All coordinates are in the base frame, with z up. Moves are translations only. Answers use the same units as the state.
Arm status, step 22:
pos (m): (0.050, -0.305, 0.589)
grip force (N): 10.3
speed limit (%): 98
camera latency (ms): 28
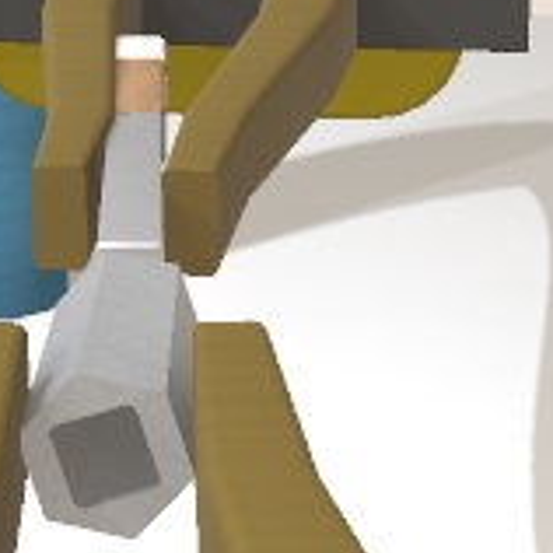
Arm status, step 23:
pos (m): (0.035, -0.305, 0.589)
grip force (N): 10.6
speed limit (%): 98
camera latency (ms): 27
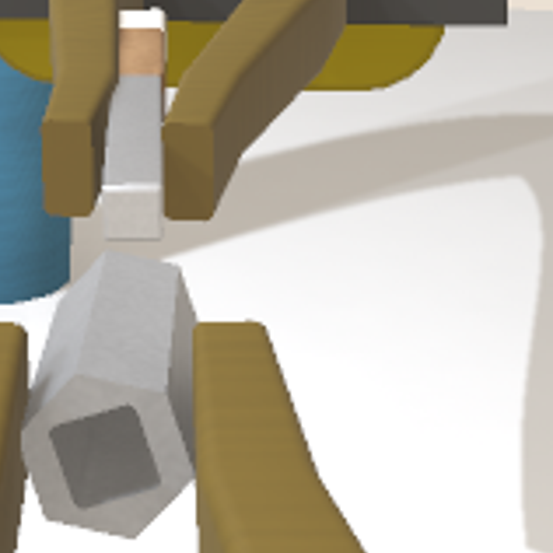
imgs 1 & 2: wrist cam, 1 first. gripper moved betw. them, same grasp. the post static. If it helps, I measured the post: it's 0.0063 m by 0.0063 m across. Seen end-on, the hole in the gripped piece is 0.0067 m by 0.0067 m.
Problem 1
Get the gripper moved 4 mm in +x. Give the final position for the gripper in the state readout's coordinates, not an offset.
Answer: (0.039, -0.305, 0.589)

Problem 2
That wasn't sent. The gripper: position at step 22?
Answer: (0.050, -0.305, 0.589)

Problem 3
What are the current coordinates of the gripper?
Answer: (0.035, -0.305, 0.589)
